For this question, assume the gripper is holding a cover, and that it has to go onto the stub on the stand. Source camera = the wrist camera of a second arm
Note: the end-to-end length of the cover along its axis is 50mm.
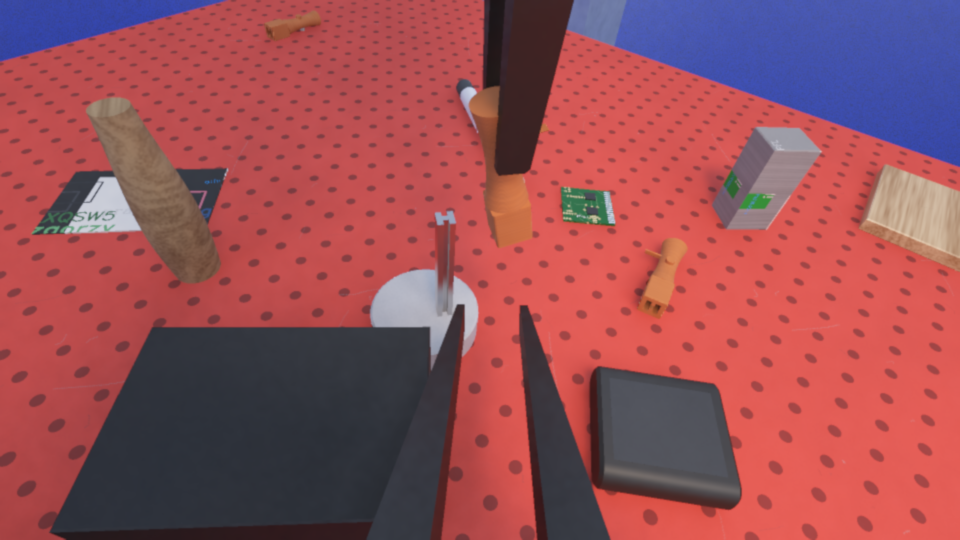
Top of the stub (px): [445, 217]
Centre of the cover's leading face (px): [509, 230]
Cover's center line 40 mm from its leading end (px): [499, 133]
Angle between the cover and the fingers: 12°
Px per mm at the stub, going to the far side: 1.8
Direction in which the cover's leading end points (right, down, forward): [0.12, 0.58, 0.80]
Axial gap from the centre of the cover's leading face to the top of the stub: 9.1 mm
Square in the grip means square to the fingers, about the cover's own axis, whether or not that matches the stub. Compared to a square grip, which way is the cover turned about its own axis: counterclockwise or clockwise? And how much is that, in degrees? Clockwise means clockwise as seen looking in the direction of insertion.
Counterclockwise, 3°
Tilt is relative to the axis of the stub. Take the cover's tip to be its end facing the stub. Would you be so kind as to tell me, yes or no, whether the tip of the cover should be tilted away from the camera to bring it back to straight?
No
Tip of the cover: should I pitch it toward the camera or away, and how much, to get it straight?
Toward, 7°
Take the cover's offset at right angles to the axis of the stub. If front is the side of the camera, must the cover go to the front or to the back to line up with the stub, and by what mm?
To the back, 13.8 mm.
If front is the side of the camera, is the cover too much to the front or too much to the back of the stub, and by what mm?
Too much to the front, 13.8 mm.
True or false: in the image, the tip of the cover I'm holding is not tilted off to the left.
True
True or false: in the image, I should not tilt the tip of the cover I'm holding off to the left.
False
